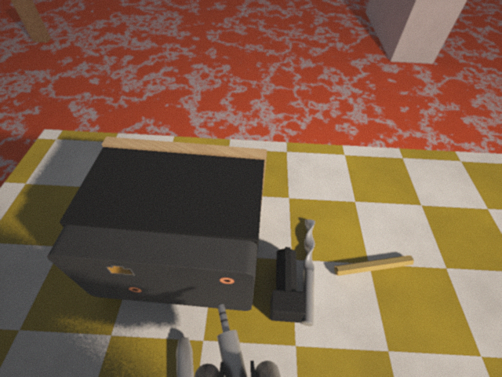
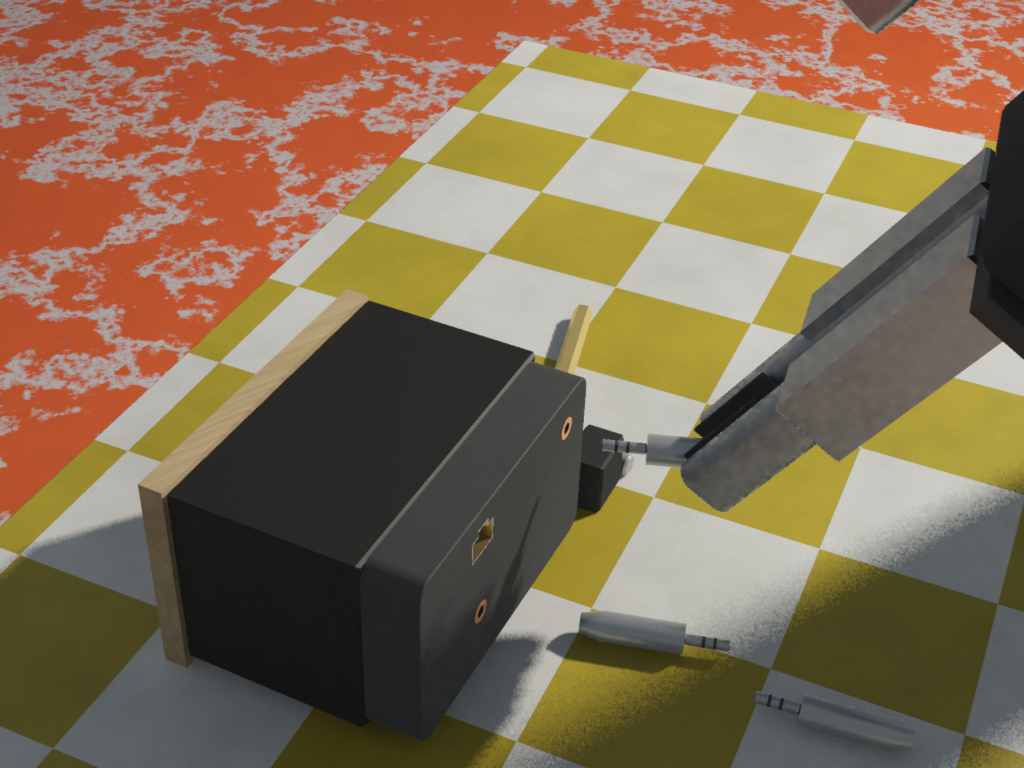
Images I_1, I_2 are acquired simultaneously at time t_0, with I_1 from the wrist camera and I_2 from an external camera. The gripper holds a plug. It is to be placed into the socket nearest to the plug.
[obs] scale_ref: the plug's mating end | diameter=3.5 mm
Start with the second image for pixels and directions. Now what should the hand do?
Swing the plug's rear end 12.9° toward the bottom of the picture and 16.2° nearer to the camera, pivoting on its leading end. Move the plug 2 mm toward the top of the picture and 1 mm further from the camera. Then slide it straight in.
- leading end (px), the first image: (220, 304)
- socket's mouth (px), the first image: (227, 280)
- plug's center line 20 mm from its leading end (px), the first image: (229, 347)
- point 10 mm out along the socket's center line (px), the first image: (224, 300)
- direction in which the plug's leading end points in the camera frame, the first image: [-0.27, -0.76, 0.59]
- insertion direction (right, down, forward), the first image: [0.08, -0.77, 0.63]
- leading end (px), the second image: (600, 444)
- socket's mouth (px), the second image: (566, 428)
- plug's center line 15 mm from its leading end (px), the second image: (650, 449)
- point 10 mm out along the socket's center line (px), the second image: (596, 438)
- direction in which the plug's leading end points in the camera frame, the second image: [-0.99, -0.09, 0.05]
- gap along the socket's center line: 12 mm
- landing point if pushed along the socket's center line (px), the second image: (564, 432)
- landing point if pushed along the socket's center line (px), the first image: (224, 280)
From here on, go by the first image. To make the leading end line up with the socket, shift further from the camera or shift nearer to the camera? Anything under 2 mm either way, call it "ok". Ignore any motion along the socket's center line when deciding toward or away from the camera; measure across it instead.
ok
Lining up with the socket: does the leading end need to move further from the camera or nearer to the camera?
nearer
